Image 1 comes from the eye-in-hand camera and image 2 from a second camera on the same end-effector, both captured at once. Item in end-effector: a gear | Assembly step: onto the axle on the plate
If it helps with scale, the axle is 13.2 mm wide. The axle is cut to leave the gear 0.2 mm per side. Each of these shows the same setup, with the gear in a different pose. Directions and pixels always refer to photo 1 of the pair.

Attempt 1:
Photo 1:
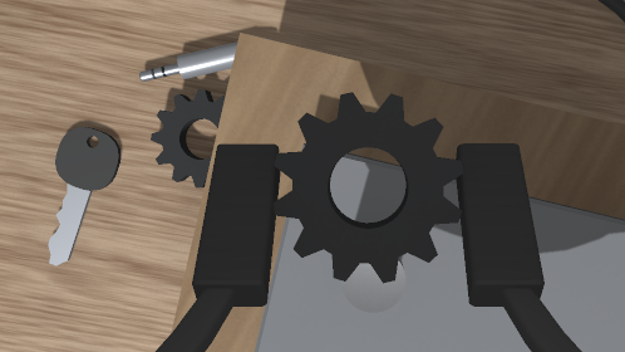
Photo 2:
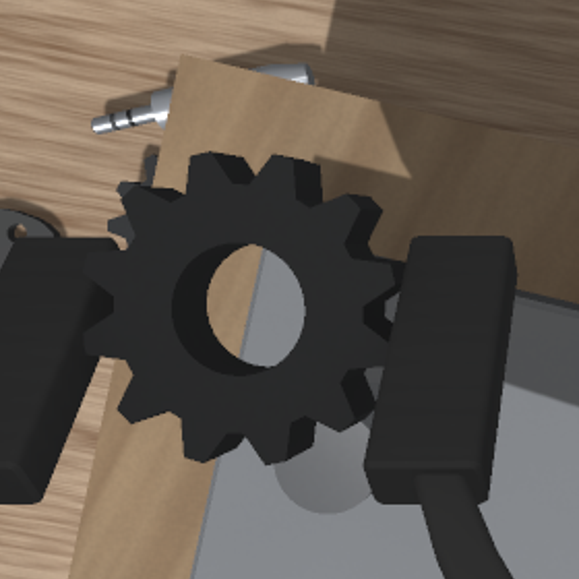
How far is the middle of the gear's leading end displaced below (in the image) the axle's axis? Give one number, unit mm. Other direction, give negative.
-20
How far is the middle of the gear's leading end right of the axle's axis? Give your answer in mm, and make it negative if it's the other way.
-1
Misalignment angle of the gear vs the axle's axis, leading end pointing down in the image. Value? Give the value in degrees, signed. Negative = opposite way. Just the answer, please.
0
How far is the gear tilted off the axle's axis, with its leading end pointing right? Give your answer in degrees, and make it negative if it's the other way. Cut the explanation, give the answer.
0
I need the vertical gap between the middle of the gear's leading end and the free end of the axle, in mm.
17

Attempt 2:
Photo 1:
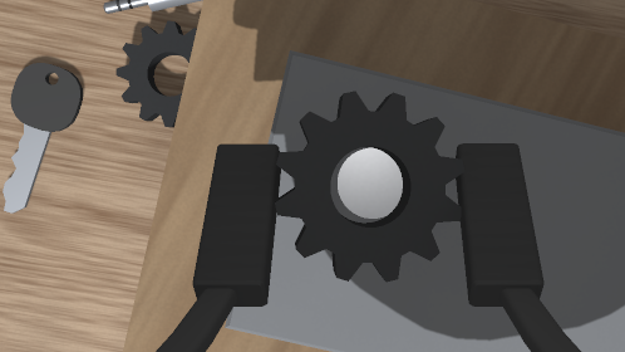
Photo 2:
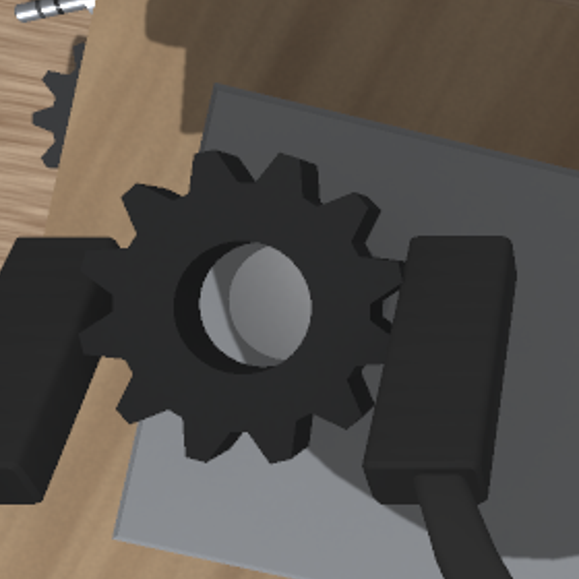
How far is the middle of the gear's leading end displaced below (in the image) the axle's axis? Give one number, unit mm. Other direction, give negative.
0
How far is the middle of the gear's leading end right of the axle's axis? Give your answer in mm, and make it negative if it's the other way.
-2
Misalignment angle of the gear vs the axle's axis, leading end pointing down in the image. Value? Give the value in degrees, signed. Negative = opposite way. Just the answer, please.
1
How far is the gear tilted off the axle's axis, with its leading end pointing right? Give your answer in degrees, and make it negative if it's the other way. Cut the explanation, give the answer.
-3
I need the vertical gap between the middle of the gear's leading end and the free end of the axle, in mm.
4

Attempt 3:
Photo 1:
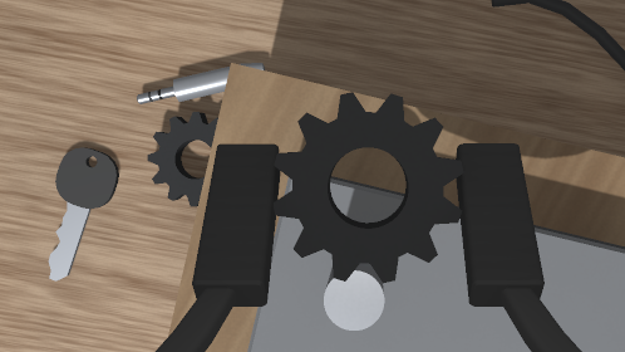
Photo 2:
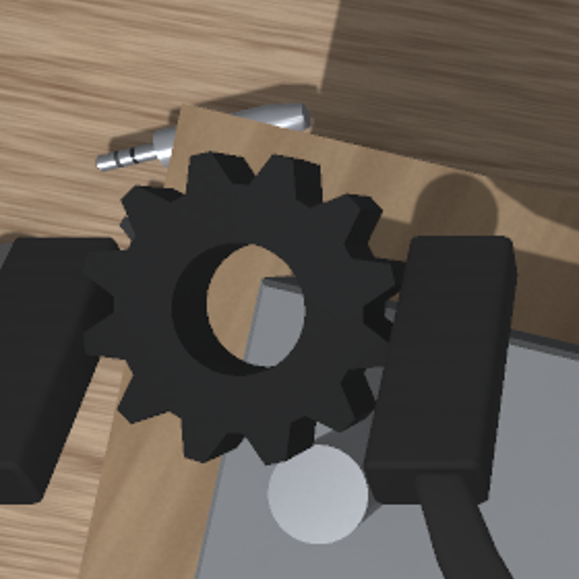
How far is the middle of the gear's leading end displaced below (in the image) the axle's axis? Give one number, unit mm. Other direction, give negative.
-26
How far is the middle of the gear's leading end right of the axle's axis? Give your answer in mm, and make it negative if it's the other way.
3
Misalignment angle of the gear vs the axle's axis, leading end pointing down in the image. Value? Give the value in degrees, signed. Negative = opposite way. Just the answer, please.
0
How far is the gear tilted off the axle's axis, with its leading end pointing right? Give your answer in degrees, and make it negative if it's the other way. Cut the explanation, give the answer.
0
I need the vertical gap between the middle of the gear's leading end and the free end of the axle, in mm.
27

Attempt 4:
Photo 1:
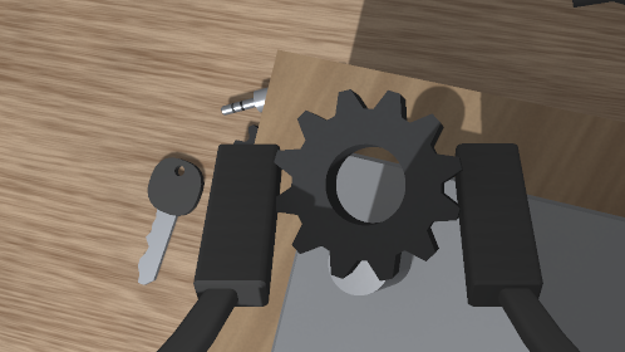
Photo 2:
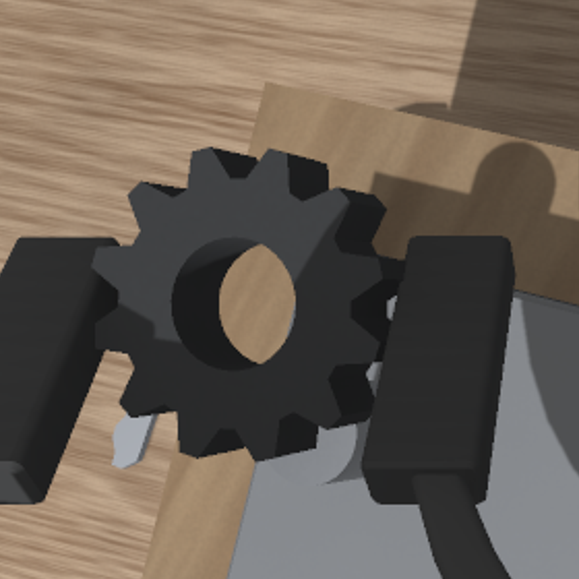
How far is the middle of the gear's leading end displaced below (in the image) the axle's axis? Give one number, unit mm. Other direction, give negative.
-15
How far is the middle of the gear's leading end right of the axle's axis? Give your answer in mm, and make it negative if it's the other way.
8
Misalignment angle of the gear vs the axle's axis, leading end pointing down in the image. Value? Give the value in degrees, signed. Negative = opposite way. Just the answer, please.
-3
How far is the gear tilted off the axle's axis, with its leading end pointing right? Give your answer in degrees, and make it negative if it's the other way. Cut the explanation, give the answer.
-4
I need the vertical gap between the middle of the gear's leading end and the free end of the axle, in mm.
20

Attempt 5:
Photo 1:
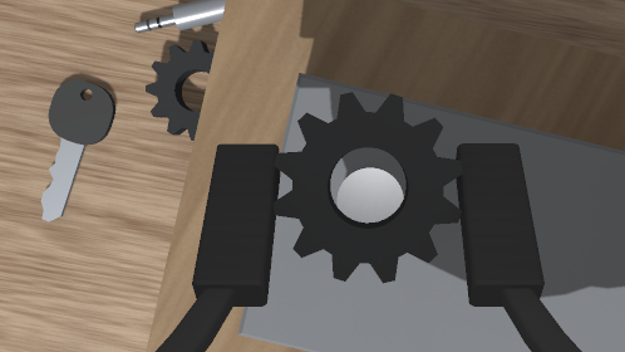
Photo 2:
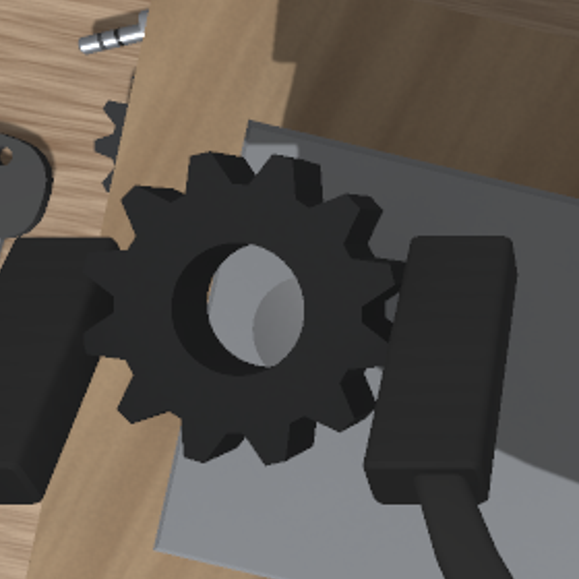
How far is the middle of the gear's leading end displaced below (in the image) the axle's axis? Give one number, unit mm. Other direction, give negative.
-4
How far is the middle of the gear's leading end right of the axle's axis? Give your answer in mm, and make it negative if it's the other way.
0
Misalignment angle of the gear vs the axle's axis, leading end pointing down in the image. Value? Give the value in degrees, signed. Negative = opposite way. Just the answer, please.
0
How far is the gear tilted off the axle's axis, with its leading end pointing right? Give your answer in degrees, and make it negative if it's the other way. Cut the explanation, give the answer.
0
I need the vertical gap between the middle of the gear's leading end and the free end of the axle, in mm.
12

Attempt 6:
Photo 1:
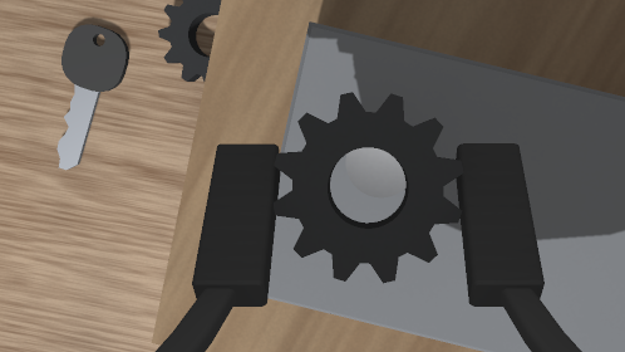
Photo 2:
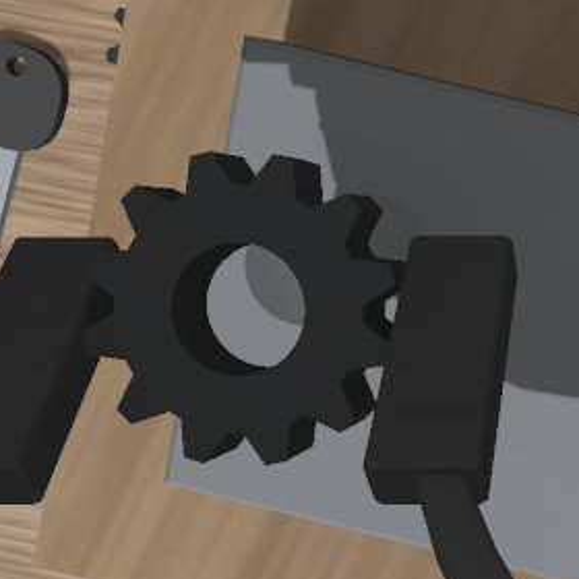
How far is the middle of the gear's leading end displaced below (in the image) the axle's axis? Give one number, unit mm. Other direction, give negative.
4
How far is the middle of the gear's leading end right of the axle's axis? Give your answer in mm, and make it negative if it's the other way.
-2
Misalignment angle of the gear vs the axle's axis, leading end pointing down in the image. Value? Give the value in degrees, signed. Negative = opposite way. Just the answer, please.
5
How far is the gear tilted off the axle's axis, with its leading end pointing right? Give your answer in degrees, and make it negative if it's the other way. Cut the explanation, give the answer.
-3
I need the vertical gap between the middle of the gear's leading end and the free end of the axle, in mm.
4
